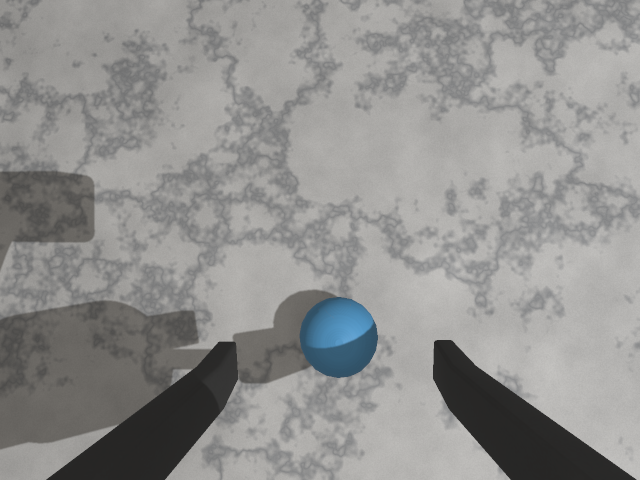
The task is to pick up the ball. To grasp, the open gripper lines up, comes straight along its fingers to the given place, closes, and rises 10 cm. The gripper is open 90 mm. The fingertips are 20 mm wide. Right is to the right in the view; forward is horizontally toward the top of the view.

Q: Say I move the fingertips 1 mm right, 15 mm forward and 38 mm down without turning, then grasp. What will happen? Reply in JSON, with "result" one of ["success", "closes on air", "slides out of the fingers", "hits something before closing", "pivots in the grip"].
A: {"result": "success"}
